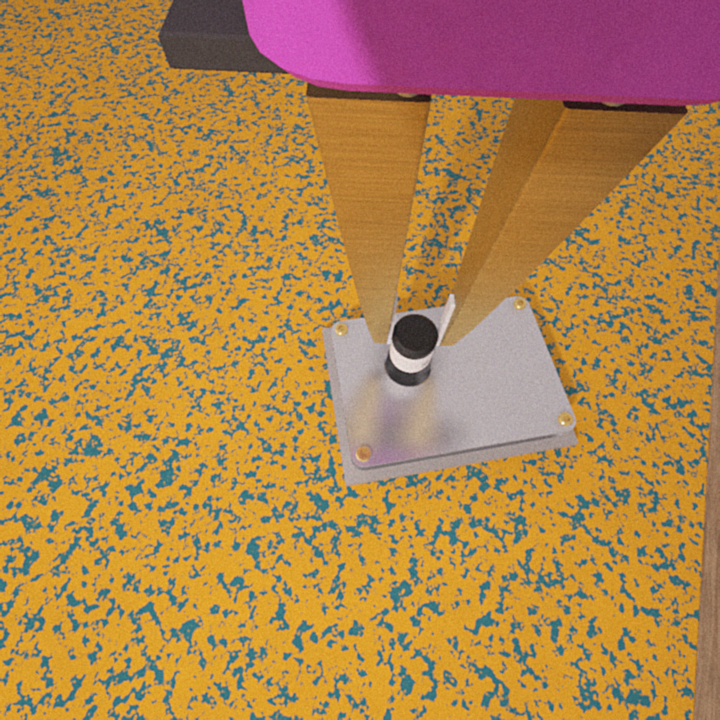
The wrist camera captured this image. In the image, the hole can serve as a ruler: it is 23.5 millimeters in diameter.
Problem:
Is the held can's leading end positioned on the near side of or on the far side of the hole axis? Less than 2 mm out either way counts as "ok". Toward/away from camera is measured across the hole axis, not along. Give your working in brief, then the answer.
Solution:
Lower end at (409, 355), hole at (408, 364)
Gap along the axis ≈ 2.8 mm
Pushed straight in, it lands at (409, 357)
Its miss has a component of 6.2 px to the far side
Scale that way ≈ 1.78 px/mm
Offset = 6.2 / 1.78 = 3.5 mm
So: Far side

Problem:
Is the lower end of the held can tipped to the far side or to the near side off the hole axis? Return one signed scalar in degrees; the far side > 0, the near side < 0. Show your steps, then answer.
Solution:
Lower end at (409, 355)
30 mm back along its center line: (415, 333)
If it were straight, that would be at (418, 324)
The difference has a component of 8.5 px to the near side
At about 2.01 px/mm, that's 8.5 / 2.01 = 4.2 mm
Its rear end leans asin(4.2 / 30) = 8° that way, so its lower end points to the far side
So: 8
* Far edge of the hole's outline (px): (414, 344)
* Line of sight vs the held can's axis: 19°
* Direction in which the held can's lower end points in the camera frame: [0.02, 0.29, 0.96]
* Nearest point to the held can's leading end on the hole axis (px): (409, 361)
